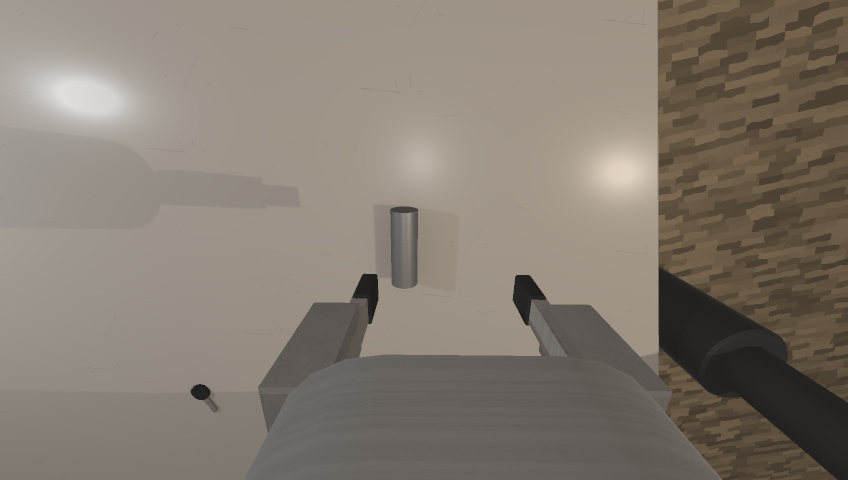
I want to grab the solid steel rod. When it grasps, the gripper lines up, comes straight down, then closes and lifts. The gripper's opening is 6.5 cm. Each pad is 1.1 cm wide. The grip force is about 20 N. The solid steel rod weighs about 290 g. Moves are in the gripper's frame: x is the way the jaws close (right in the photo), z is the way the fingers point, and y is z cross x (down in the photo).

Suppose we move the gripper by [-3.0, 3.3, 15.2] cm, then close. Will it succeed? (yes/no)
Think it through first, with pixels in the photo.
Open fingertips: [371, 243] and [437, 244]
Their height above the table: 0.4 cm
Way in: clear.
The fingers overlap it by 2.1 cm from their tips.
Width at the pads: 2.5 cm
Once gripped, the pads press on it head-on.
Weight: about 290 g
Center of mass: [404, 247], 0.1 cm horizontally from the middle of where it's gripped
The pads can hold that.
Answer: yes

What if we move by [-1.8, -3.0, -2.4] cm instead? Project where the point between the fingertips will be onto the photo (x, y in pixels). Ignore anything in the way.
[403, 246]

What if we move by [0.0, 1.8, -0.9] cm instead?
[445, 330]

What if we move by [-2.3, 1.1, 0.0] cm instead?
[398, 306]

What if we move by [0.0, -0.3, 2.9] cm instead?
[442, 257]

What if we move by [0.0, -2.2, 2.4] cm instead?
[444, 229]

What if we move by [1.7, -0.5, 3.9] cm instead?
[469, 249]

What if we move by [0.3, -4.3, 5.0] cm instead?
[447, 181]

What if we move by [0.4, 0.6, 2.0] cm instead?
[449, 279]
